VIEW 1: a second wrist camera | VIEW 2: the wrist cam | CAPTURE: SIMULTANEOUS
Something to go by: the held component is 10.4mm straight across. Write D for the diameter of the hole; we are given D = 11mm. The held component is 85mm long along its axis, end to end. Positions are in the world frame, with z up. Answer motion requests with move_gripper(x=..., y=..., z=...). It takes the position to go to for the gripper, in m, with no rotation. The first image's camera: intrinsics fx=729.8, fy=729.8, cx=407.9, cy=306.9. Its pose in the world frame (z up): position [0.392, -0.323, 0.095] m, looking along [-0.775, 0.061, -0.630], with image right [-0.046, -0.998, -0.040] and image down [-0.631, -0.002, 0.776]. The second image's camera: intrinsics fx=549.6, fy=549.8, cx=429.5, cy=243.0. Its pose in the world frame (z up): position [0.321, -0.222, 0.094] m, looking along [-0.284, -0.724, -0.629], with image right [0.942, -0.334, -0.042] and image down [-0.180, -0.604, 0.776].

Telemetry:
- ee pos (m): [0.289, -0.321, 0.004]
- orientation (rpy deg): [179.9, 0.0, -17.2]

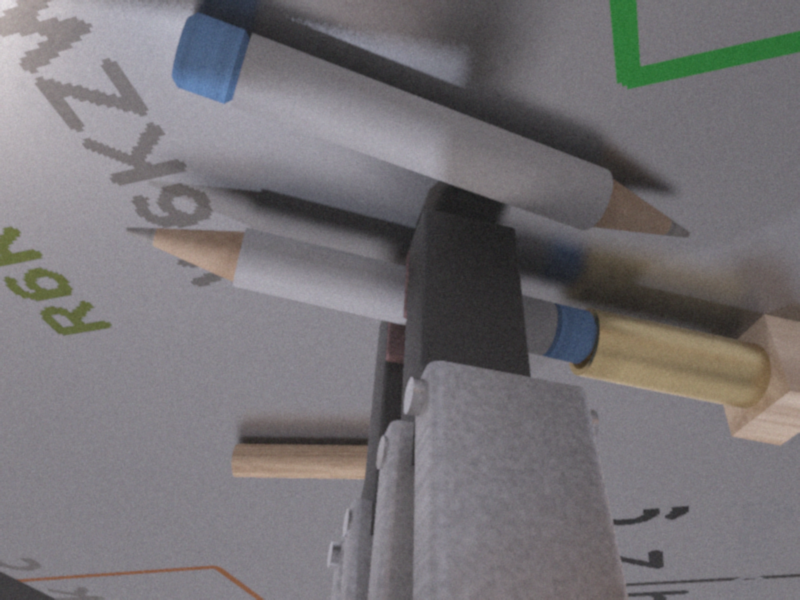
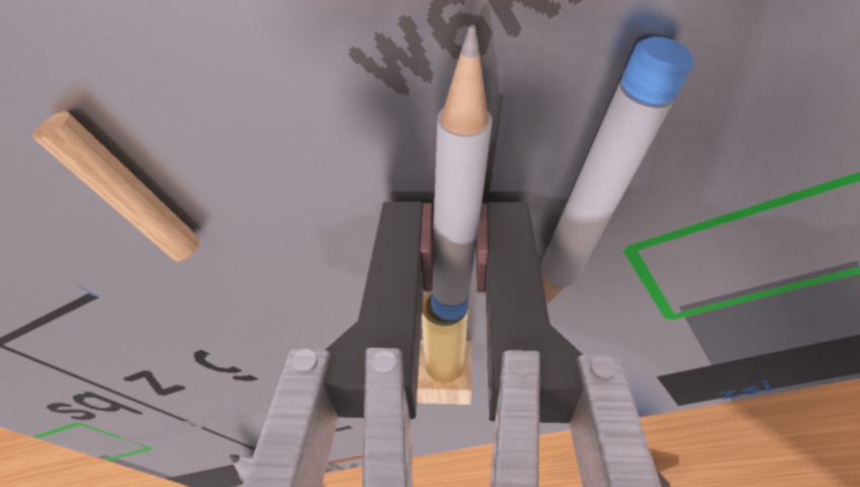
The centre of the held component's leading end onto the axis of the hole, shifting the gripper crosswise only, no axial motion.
move_gripper(x=0.288, y=-0.321, z=0.004)
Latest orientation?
[179.9, 0.0, -17.2]
